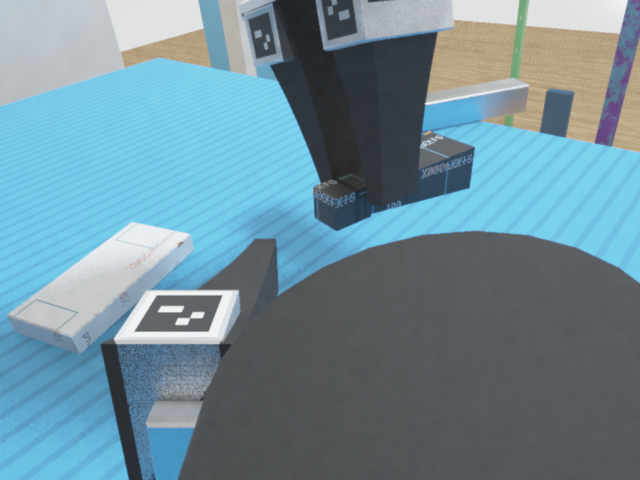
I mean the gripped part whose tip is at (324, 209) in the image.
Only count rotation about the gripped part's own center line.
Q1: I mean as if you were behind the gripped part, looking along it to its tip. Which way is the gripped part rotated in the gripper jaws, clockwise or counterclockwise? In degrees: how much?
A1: Counterclockwise, 16°
